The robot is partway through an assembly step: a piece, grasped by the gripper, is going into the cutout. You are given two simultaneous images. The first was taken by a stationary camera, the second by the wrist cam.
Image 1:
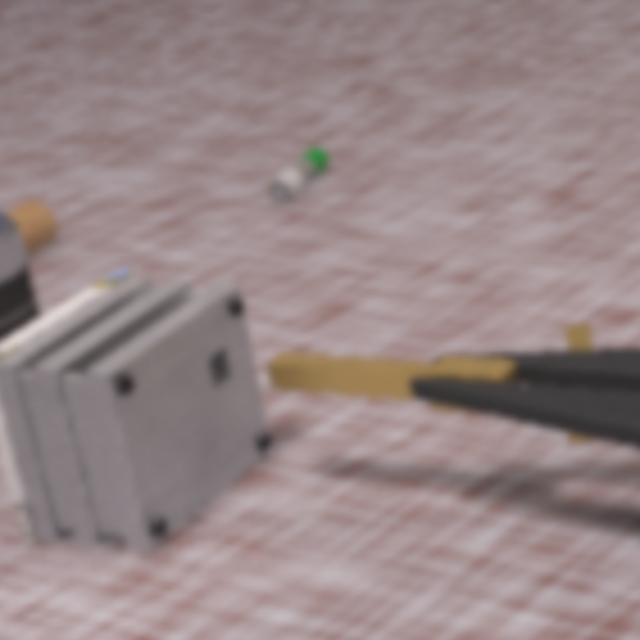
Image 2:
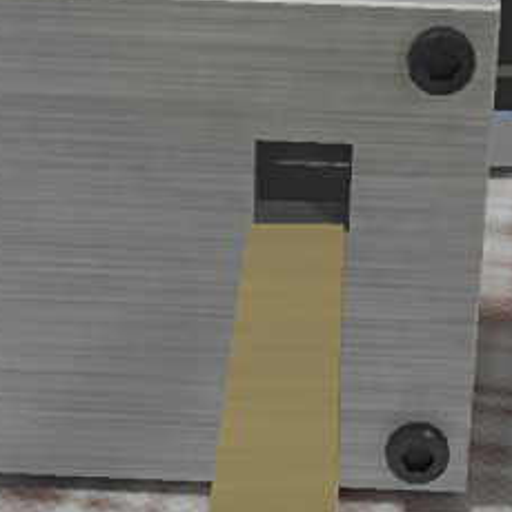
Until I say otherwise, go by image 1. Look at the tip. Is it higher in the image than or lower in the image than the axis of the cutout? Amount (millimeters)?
higher, 0.5 mm
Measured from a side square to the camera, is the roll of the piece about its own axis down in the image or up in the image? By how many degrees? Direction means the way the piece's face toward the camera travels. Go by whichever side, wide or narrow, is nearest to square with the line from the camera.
Unclear from this view: somewhere between 1° down and 66° down. I'd look again from closer, or from another side.
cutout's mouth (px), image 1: (219, 368)
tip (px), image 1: (275, 370)
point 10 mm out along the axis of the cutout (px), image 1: (248, 370)
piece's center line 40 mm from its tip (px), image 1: (396, 379)
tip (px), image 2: (295, 265)
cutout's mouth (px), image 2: (302, 186)
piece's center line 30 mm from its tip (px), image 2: (282, 440)
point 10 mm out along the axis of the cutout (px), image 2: (299, 228)
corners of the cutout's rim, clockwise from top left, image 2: (254, 139), (352, 143), (349, 232), (252, 228)
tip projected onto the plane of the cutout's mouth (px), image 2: (302, 181)
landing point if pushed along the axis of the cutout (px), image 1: (219, 366)
